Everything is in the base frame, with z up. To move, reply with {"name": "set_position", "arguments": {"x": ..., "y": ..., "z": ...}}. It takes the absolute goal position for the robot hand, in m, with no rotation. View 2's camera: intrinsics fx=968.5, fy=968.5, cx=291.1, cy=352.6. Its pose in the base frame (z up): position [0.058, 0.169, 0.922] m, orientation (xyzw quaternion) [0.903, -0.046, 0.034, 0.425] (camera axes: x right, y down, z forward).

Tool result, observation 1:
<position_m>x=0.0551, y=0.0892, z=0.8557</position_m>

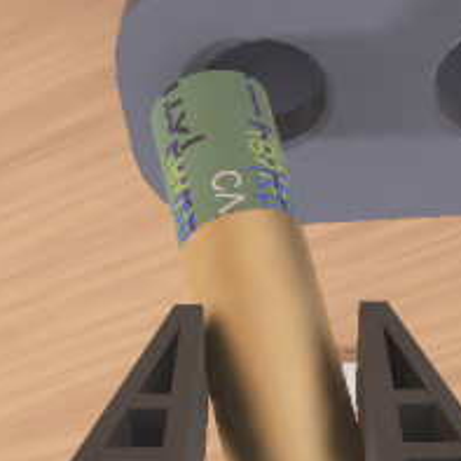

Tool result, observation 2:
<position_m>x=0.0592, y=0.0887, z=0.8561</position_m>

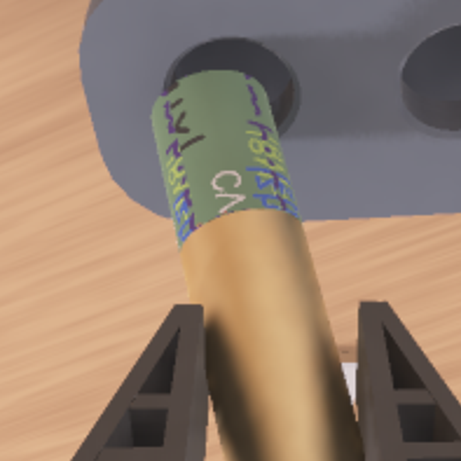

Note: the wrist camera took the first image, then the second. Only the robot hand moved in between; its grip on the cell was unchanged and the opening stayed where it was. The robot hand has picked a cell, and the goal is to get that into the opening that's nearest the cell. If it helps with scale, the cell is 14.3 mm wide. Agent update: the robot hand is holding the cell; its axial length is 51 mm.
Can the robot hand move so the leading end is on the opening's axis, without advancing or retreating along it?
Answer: {"name": "set_position", "arguments": {"x": 0.0619, "y": 0.0885, "z": 0.8563}}
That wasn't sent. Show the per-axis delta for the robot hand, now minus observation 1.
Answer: x=0.0041, y=-0.0005, z=0.0004
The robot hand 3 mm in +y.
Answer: {"name": "set_position", "arguments": {"x": 0.0592, "y": 0.0917, "z": 0.8561}}
